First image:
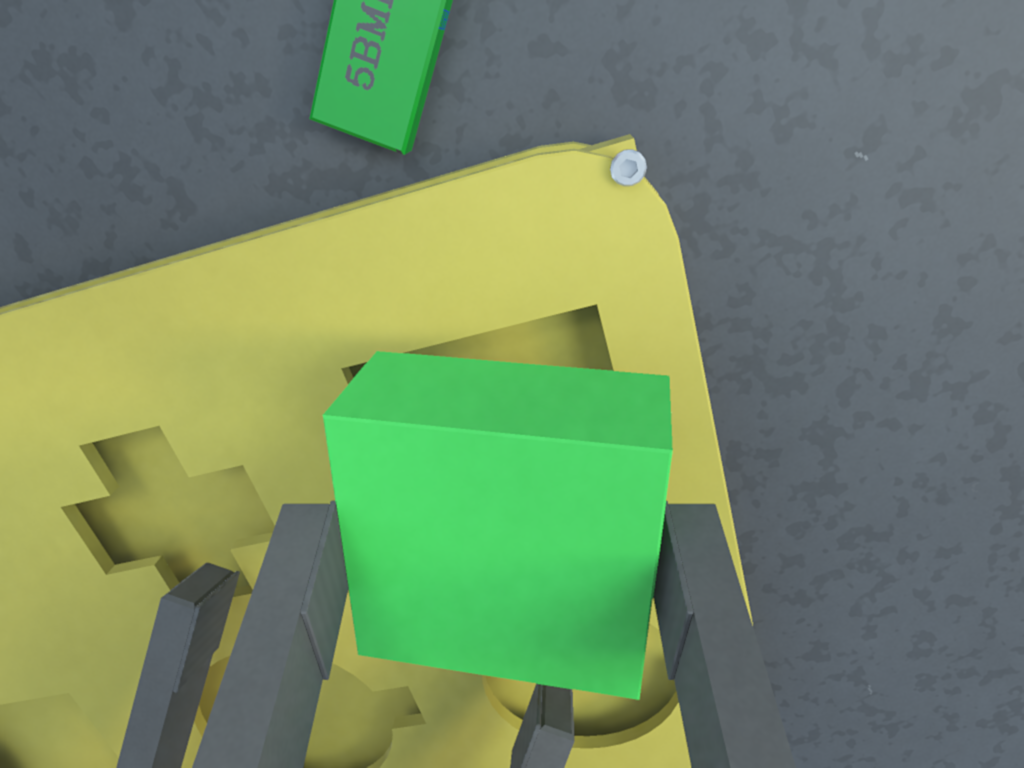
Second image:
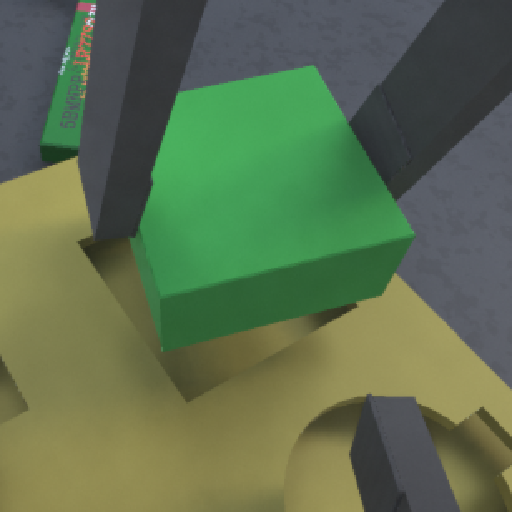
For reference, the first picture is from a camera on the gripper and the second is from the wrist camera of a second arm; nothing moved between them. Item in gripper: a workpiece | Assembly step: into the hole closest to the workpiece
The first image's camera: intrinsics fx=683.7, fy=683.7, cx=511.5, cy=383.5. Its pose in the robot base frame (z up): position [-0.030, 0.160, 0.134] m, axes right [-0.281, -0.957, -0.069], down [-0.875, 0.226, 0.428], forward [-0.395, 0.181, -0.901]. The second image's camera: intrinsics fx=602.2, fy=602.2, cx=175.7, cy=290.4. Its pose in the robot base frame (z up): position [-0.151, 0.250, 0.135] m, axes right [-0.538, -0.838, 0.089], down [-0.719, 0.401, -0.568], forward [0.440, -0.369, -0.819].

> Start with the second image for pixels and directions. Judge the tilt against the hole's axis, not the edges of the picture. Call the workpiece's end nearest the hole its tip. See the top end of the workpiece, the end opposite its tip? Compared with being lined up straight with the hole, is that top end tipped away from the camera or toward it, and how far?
Toward the camera, 5 degrees.
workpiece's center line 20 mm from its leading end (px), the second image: [245, 171]
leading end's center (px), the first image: [517, 482]
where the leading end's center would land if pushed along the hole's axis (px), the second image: [228, 267]
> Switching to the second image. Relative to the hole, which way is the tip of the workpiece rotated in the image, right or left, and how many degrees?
Right, 4 degrees
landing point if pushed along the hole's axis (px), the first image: [521, 446]
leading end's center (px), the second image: [237, 233]
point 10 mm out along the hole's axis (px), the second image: [222, 246]
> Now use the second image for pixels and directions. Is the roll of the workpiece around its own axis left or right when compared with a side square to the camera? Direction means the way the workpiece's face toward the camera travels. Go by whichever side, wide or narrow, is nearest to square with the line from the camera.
right
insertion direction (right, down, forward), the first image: [0.07, -0.43, 0.90]
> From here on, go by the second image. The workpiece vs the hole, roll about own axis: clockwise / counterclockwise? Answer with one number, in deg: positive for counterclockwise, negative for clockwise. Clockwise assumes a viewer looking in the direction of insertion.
-17
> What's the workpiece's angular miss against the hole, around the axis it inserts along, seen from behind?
17 degrees clockwise
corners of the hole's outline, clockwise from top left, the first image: [341, 368], [597, 303], [653, 526], [427, 569]
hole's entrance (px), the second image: [216, 273]
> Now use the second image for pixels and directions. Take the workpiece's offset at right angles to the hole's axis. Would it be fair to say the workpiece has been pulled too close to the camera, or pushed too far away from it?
pushed
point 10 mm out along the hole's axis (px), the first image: [498, 479]
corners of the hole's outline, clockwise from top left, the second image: [76, 241], [238, 175], [358, 306], [186, 403]
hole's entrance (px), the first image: [503, 450]
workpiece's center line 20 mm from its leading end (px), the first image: [493, 562]
